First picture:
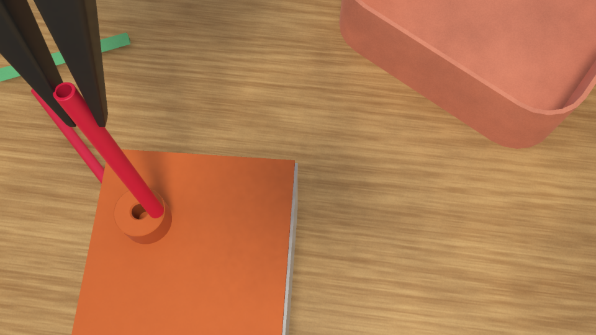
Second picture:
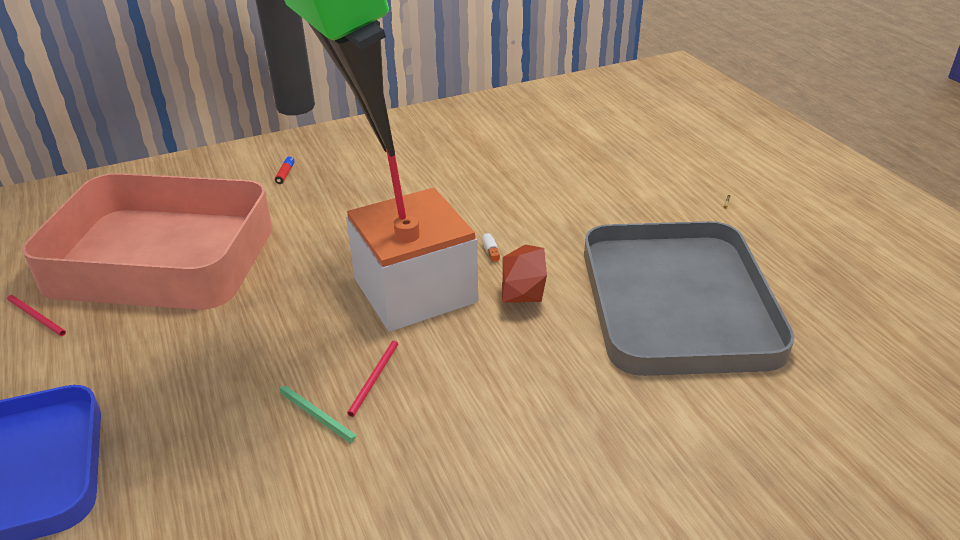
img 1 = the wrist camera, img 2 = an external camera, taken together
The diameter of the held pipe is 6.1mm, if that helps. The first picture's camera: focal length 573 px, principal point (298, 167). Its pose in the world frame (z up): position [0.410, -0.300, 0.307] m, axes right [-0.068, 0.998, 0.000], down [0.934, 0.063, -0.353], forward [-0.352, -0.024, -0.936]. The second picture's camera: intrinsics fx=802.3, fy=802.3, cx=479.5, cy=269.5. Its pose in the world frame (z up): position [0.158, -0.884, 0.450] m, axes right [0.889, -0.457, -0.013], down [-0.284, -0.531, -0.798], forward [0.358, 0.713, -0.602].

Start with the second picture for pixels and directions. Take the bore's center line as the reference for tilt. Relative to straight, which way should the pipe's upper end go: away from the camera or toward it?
Its upper end should go away from the camera.

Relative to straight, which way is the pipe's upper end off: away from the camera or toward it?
Its upper end is off toward the camera.

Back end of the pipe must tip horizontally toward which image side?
Right

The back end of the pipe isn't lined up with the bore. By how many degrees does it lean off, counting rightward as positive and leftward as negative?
-4°

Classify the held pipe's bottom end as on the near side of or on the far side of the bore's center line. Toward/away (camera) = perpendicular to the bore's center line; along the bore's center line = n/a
Far side

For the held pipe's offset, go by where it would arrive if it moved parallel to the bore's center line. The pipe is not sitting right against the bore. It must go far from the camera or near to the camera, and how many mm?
Near to the camera, by 6 mm.

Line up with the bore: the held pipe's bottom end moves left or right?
Right

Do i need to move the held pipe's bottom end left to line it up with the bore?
No
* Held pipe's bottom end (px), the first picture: (156, 211)
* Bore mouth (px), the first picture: (139, 211)
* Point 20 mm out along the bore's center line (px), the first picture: (124, 195)
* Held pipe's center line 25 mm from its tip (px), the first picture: (135, 183)
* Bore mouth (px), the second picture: (406, 221)
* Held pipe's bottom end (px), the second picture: (402, 217)
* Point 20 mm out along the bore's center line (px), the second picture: (404, 200)
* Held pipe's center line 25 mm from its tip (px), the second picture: (398, 193)
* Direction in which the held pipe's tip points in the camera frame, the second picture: [0.07, 0.71, 0.70]
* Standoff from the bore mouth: 1 mm
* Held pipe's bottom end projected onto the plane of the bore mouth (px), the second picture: (402, 217)
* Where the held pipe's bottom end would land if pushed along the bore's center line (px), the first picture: (156, 211)
